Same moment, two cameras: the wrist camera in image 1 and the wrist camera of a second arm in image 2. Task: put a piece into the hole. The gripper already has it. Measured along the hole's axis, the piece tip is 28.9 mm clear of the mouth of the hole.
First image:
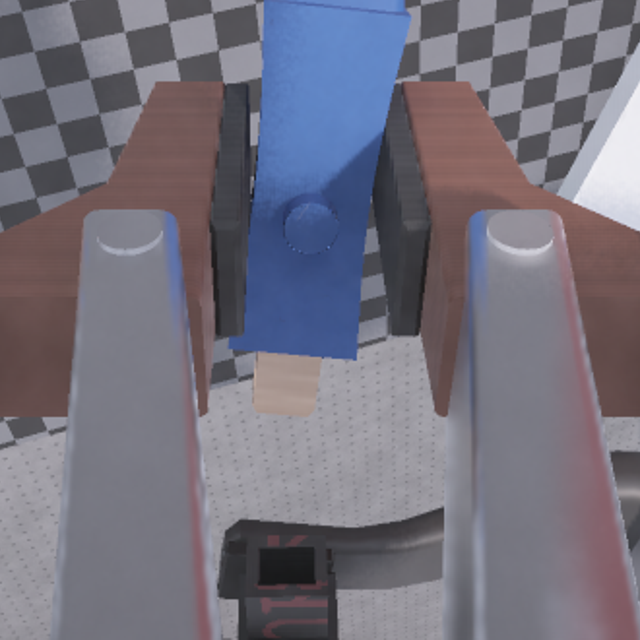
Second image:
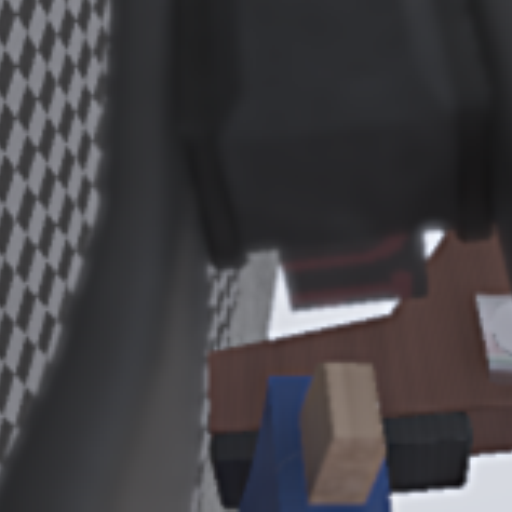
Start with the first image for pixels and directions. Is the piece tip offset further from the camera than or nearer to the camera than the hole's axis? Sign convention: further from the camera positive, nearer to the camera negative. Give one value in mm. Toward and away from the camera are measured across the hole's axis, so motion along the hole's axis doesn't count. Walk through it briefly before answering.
The first image: tip at [281, 404], hole at [286, 565]
The second image: tip at [353, 399], hole at [348, 219]
Let g be the gap along the axis, d the offset away from the first image's camera, and s the offset to the right in the first image
s ≈ 0.1 mm
In the first image it looks 15.6 mm out along the axis: 0.5 g + 0.87 d = 15.6
In the second image it looks -1.4 mm across the axis (right is positive): -1.0 d - 0.03 s = -1.4
Solving: g = 28.8 mm, d = 1.4 mm
Answer: 1.4
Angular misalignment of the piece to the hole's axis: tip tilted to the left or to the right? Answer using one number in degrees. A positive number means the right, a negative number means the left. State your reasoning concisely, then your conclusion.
Tip at [281, 404]
30 mm back along its center line: [316, 137]
If it were straight, that would be at [275, 178]
The difference has a component of 45.0 px to the right
At about 11.03 px/mm, that's 45.0 / 11.03 = 4.1 mm
Its rear end leans asin(4.1 / 30) = 8° that way, so its tip points to the left
Answer: -8
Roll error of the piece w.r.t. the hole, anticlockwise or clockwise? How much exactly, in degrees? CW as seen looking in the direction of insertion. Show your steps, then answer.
Across its tip, its midline runs from [257, 402] to [306, 406]
Matched to the hole, that would run from [257, 402] to [306, 406]
So it's rolled about 0°
Answer: 0°
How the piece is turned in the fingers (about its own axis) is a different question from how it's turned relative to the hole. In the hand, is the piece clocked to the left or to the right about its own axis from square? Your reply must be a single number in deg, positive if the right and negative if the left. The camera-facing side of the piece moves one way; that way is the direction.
1
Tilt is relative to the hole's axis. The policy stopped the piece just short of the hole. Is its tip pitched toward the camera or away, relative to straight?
Its tip is pitched toward the camera.
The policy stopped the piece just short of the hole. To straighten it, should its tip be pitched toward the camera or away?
Its tip should be pitched away from the camera.
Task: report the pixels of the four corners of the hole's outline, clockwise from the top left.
[259, 547], [313, 546], [314, 583], [258, 584]
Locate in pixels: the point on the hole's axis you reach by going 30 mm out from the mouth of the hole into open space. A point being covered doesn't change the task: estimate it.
[281, 407]
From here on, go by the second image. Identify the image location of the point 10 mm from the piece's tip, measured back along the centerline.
[328, 465]
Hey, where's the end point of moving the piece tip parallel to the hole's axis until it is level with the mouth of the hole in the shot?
[326, 221]
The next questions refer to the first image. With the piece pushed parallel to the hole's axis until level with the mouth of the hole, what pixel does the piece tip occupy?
[286, 554]
